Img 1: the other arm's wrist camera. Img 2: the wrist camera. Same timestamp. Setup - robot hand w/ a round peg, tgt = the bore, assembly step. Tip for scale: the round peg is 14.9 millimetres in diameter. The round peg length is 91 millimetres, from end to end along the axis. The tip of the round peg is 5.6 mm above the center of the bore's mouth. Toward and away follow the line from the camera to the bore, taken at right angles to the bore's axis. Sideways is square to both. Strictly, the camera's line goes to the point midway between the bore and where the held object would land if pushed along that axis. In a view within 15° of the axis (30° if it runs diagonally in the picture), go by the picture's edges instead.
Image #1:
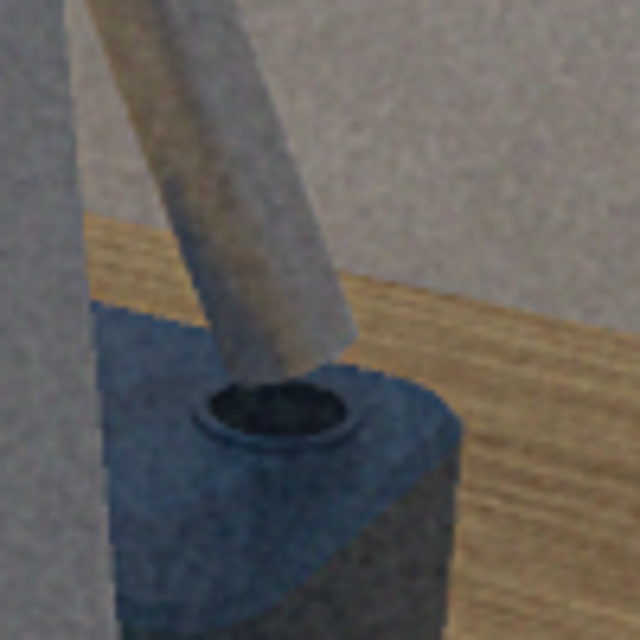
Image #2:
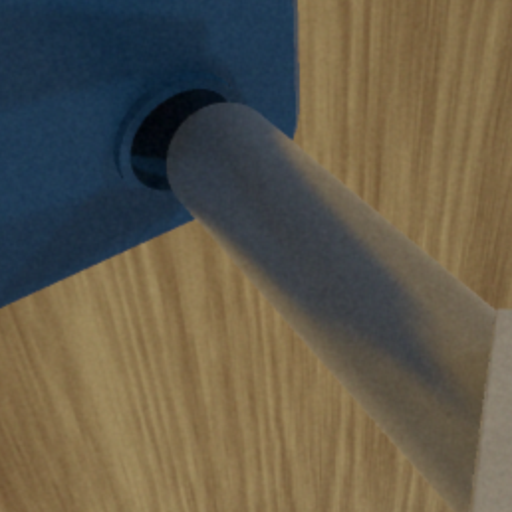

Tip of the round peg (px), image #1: (293, 353)
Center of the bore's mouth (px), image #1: (277, 408)
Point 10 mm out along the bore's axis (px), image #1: (282, 322)
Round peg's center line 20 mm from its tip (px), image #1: (229, 185)
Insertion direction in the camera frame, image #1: [-0.02, 0.97, 0.22]
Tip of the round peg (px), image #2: (224, 161)
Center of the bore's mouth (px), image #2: (183, 141)
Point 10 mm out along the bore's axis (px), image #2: (225, 189)
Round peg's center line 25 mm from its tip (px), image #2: (303, 238)
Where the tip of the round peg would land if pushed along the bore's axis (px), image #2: (201, 135)
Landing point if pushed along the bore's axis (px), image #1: (290, 400)
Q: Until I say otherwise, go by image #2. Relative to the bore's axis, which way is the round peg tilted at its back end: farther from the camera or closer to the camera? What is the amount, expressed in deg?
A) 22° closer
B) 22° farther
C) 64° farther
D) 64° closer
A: A
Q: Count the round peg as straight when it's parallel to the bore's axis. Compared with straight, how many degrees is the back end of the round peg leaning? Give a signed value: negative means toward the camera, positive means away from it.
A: -22°
